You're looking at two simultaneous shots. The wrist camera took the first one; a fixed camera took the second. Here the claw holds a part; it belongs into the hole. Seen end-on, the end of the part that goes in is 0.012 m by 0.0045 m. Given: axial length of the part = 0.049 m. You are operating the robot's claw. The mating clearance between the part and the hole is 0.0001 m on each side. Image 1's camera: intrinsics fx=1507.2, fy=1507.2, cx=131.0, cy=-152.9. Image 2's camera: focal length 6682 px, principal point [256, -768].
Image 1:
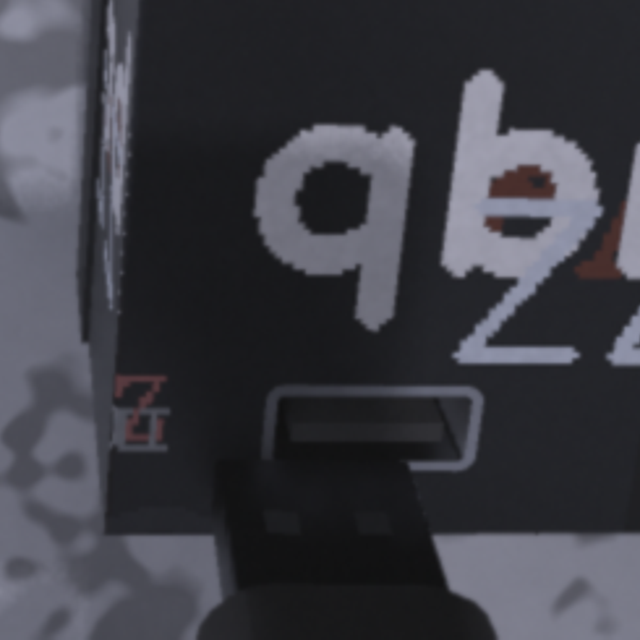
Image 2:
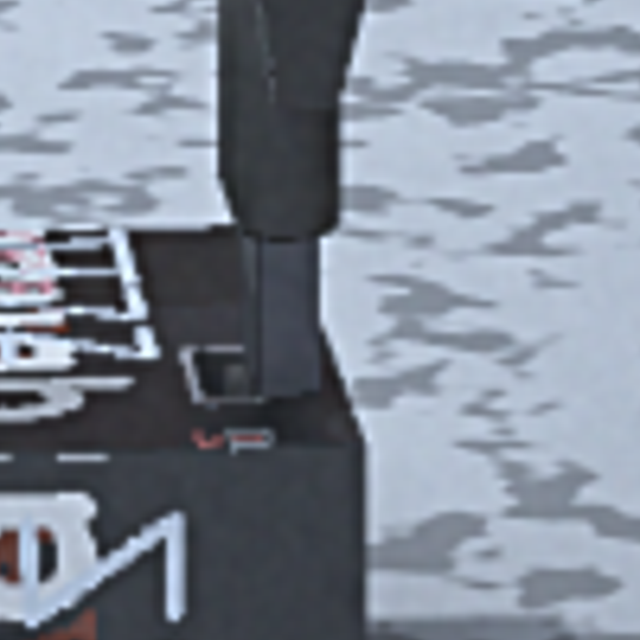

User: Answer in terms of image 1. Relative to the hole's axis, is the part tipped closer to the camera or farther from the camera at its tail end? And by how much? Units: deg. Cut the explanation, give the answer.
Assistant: Closer, 1.0°

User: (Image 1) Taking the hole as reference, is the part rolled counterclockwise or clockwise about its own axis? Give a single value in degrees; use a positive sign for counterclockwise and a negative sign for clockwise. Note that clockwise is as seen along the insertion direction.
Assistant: 0.8

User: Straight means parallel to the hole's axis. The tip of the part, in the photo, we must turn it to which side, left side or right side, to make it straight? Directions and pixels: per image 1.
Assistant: left

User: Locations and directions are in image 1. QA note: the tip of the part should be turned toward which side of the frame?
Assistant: Left
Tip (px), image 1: [309, 488]
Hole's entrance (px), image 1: [372, 428]
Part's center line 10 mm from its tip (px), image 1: [337, 611]
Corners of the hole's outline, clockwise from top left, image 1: [277, 394], [473, 395], [463, 461], [271, 460]
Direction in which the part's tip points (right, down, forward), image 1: [-0.04, -0.27, 0.96]
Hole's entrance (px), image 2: [229, 375]
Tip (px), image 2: [280, 370]
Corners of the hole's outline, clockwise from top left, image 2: [188, 351], [254, 349], [270, 400], [203, 402]
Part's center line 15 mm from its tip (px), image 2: [279, 167]
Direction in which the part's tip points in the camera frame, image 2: [0.00, 0.99, 0.17]
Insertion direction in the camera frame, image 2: [0.00, 0.99, 0.13]
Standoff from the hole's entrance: 1.4 mm
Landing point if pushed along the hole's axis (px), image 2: [280, 390]
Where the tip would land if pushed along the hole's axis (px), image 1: [305, 473]

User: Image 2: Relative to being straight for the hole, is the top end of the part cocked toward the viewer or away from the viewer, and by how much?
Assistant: Toward the viewer, 2.1°

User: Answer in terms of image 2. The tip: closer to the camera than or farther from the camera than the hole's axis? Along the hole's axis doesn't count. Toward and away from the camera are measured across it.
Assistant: Closer

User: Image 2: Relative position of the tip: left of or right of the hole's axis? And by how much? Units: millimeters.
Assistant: Right, 3.6 mm

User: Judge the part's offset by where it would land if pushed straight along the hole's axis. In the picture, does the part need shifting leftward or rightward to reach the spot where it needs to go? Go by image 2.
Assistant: It needs shifting leftward.
